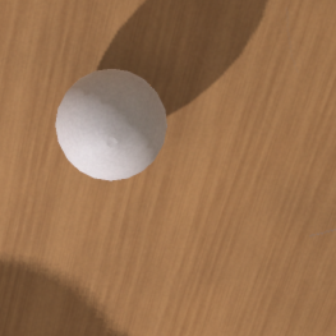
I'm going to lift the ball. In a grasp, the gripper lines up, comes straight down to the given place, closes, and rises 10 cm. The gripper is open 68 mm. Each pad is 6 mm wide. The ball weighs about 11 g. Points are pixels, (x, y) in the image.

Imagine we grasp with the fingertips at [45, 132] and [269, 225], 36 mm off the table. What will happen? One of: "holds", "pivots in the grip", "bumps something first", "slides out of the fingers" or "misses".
misses
